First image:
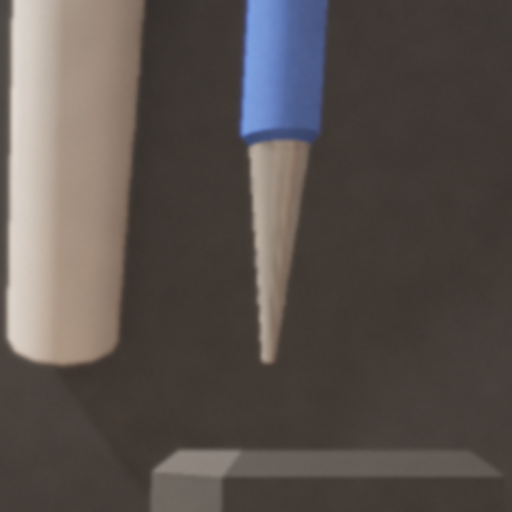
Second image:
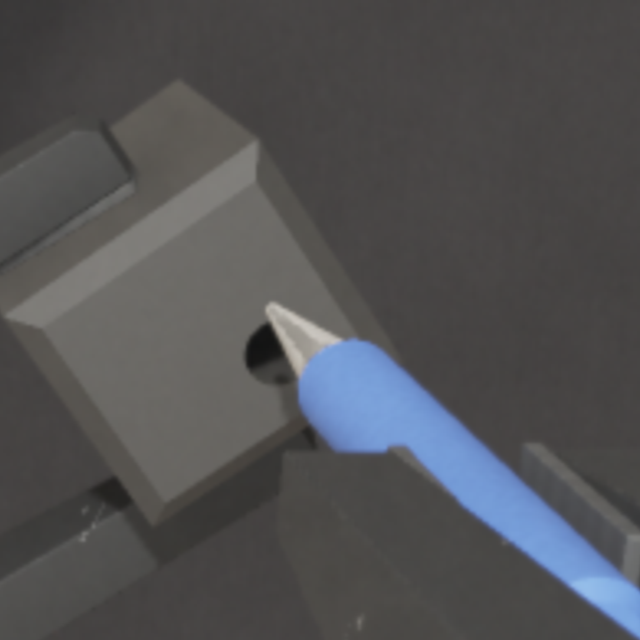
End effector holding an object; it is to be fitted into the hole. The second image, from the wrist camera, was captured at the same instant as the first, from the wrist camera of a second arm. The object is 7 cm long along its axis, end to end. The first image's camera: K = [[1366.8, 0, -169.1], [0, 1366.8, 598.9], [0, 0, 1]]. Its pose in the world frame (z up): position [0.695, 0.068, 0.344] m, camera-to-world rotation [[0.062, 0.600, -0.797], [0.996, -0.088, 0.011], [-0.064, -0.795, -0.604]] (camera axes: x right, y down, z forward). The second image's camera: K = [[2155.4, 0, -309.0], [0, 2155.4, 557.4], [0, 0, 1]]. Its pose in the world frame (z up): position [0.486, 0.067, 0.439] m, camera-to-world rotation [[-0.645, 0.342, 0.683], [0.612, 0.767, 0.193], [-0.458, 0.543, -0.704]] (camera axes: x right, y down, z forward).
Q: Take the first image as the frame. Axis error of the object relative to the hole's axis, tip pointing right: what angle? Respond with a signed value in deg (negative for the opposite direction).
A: -1
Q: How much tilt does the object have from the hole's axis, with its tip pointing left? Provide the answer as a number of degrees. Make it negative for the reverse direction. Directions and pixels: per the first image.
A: 1
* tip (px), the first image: (268, 362)
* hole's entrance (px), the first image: (337, 450)
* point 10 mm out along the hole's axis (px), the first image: (341, 351)
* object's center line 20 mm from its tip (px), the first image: (279, 160)
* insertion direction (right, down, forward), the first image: [0.00, 0.99, 0.11]
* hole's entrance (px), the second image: (279, 352)
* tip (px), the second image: (272, 309)
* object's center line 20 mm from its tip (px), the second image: (338, 378)
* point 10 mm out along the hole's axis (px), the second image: (307, 384)
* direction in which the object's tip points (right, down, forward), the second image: [0.00, -0.37, 0.93]
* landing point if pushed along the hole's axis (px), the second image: (248, 284)
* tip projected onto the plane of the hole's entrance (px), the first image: (265, 450)
